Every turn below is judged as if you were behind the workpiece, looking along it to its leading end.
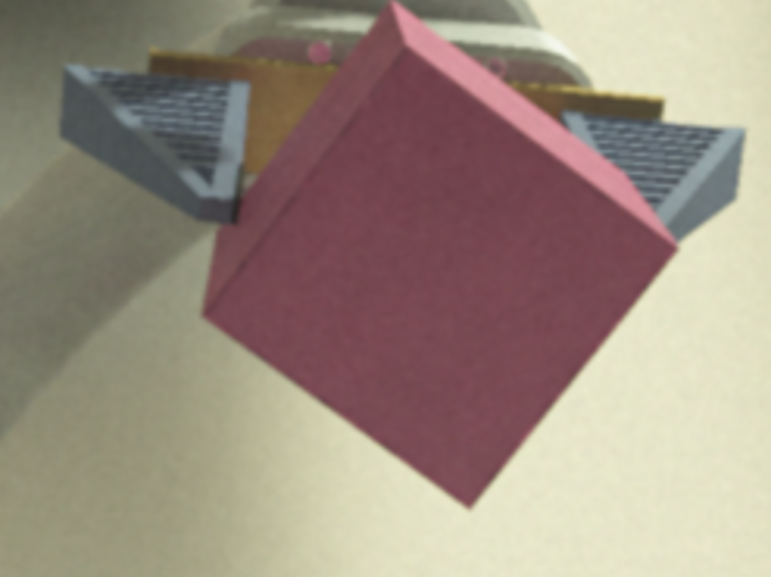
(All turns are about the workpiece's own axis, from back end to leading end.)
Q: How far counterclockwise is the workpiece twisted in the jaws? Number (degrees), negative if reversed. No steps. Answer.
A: 31
